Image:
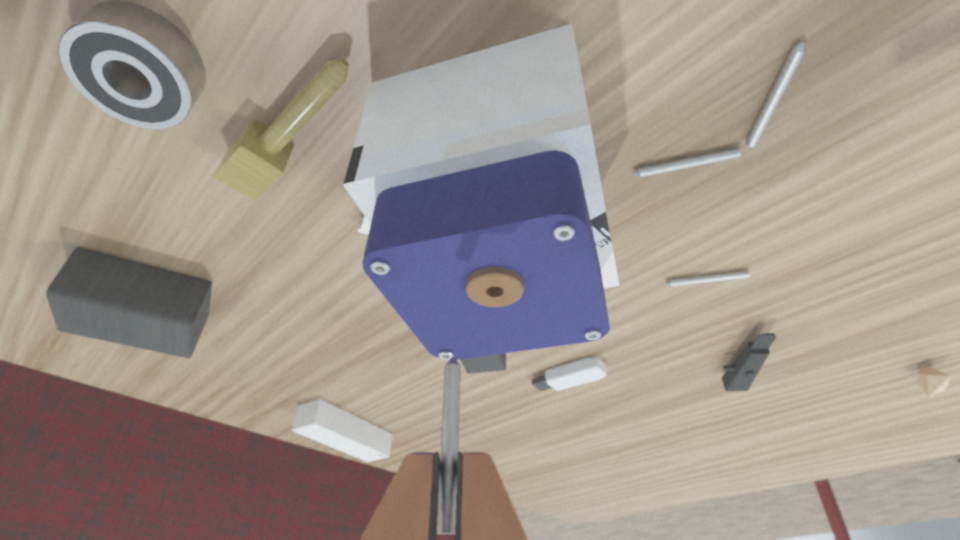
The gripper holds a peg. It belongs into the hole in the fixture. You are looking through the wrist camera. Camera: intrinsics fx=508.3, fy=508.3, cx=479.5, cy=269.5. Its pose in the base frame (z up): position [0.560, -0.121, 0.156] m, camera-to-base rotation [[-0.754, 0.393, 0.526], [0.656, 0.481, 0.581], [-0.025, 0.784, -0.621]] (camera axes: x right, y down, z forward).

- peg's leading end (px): (453,357)
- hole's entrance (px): (494,291)
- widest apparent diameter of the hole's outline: 19 px
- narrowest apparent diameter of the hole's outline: 11 px
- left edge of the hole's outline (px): (485,291)
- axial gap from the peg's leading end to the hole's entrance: 19.6 mm
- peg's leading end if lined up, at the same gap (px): (494,357)
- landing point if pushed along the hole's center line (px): (457,292)

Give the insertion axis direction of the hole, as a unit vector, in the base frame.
[0.00, 0.00, -1.00]

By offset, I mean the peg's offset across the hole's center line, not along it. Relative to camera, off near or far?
Far

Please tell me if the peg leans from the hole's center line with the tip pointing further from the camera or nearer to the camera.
nearer

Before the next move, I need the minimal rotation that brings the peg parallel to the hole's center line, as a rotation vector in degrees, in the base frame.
[7, -5, 0]

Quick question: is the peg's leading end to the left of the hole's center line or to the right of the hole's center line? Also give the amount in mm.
10.0 mm left

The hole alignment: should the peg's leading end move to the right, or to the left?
right

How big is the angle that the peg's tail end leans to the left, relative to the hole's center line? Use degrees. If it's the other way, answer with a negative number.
-1.1

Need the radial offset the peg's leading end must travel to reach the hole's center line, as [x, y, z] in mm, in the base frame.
[-7.9, 6.2, 0.0]

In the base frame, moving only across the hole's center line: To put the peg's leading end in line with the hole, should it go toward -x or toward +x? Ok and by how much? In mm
7.9 mm -x

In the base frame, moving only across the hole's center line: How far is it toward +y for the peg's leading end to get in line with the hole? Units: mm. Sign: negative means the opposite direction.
+6.2
